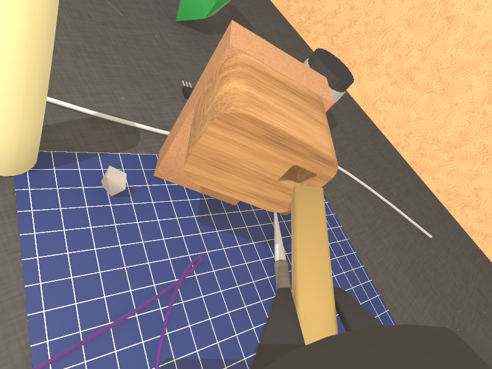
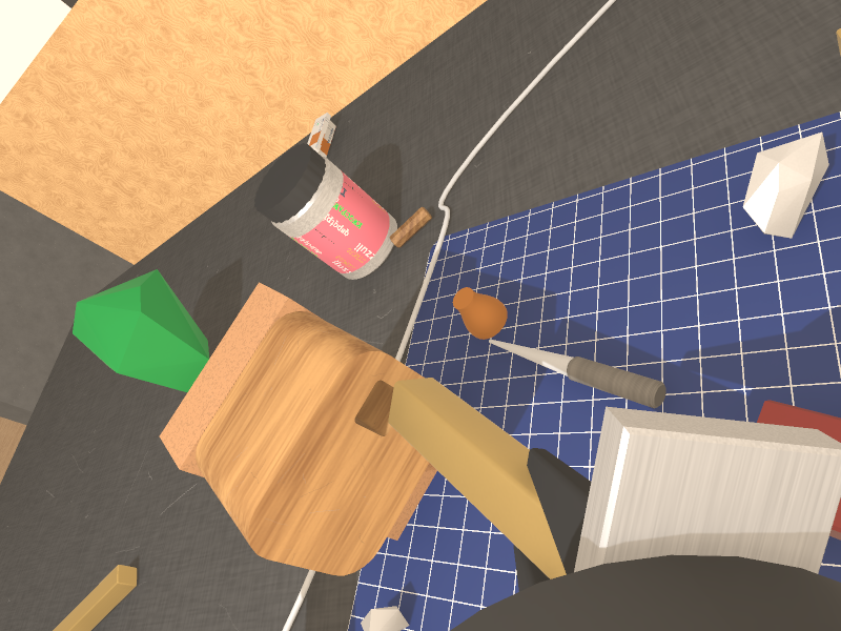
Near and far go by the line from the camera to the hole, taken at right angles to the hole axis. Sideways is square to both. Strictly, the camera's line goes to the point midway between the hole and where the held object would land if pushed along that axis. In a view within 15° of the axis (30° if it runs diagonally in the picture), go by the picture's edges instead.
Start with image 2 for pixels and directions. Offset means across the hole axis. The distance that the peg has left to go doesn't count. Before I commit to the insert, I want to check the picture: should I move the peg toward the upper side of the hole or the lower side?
Move it toward the lower side in the picture.

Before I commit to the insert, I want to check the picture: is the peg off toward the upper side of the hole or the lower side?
It's off toward the upper side in the picture.

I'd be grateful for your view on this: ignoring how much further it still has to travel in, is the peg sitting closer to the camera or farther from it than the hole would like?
farther

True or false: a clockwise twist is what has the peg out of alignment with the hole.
False

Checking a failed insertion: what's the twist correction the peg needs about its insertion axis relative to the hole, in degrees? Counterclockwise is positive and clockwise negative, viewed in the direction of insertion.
-31°

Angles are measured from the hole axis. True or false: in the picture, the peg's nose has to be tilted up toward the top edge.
False

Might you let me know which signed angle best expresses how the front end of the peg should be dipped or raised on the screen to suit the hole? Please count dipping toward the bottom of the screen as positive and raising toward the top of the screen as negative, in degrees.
+6°
